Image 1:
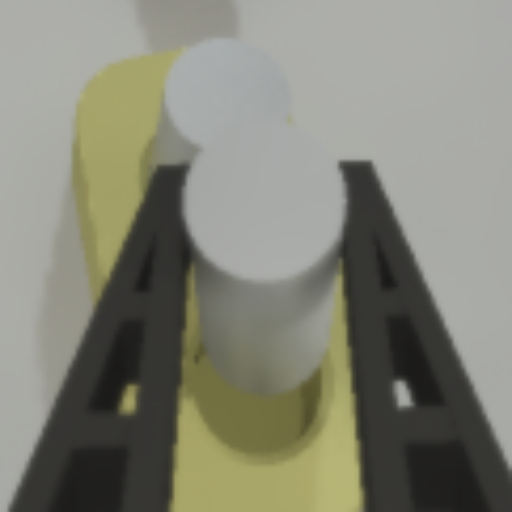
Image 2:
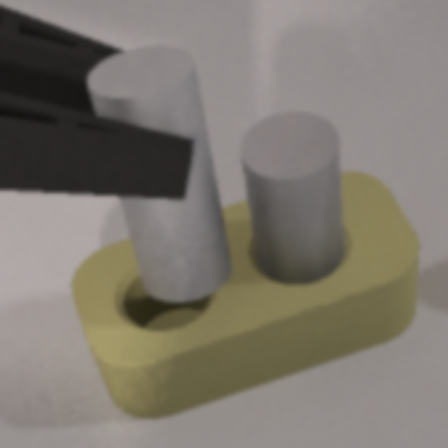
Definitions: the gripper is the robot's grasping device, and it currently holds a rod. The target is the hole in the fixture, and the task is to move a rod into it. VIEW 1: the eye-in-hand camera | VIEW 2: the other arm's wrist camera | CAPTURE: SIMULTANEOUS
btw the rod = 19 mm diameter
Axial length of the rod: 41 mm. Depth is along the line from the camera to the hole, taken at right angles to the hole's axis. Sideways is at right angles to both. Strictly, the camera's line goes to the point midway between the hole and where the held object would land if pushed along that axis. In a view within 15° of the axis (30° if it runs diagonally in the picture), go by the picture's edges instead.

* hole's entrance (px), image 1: [259, 374]
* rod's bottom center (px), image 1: [265, 320]
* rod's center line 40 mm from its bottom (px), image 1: [264, 200]
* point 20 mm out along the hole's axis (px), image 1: [284, 323]
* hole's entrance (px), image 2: [165, 291]
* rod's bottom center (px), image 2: [187, 273]
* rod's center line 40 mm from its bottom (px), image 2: [142, 78]
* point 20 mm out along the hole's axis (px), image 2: [144, 217]
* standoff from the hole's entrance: 0.0046 m
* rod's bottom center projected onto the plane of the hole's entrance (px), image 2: [191, 289]
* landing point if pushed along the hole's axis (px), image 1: [260, 332]

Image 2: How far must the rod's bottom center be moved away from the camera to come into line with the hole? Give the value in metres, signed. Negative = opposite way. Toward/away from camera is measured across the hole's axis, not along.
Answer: 0.0013

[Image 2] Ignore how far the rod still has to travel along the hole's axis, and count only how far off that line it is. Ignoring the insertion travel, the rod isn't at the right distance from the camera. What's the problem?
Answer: It's too close to the camera.

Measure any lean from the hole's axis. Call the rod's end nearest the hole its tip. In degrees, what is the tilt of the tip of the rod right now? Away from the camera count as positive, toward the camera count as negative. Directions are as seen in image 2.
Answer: -10°

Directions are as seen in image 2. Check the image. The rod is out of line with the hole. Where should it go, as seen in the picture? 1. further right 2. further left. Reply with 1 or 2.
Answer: 2

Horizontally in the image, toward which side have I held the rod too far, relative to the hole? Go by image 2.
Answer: The right.
